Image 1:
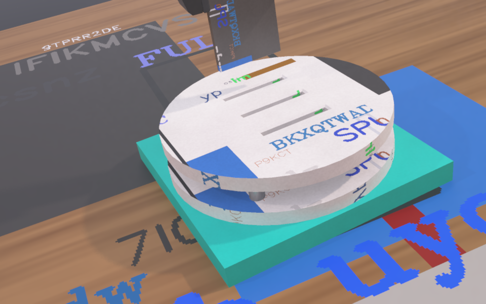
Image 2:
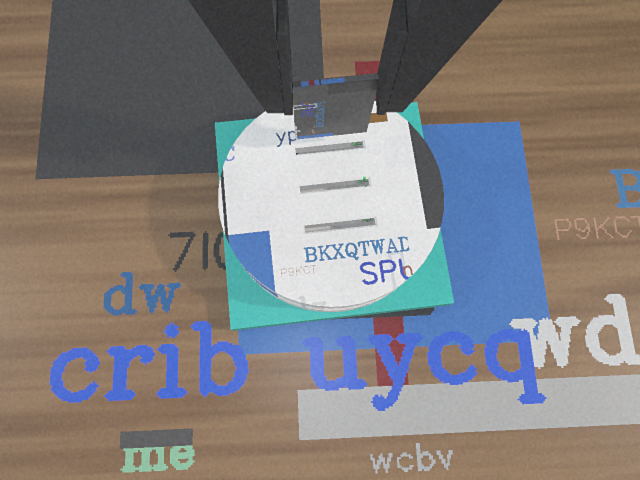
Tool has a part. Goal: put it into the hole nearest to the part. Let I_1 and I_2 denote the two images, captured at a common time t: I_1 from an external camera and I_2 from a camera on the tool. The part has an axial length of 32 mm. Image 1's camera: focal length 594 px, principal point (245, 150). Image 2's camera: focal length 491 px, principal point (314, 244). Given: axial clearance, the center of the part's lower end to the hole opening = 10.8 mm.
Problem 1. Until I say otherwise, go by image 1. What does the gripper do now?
It's lined up and straight, so slide it straight in.

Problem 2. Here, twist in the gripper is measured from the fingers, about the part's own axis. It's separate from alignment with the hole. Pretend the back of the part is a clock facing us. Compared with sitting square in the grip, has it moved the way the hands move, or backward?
It has moved backward, 6°.

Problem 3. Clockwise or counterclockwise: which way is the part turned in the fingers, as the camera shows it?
counterclockwise
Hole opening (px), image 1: (254, 87)
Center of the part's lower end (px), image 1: (249, 60)
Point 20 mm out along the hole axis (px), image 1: (245, 36)
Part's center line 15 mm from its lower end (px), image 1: (243, 20)
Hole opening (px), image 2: (329, 147)
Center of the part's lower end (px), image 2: (330, 133)
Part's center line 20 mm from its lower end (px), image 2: (333, 102)
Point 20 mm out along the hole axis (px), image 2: (332, 120)
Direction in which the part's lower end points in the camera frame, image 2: [-0.01, 0.23, 0.97]
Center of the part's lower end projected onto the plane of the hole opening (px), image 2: (329, 147)
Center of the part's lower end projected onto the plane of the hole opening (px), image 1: (254, 87)
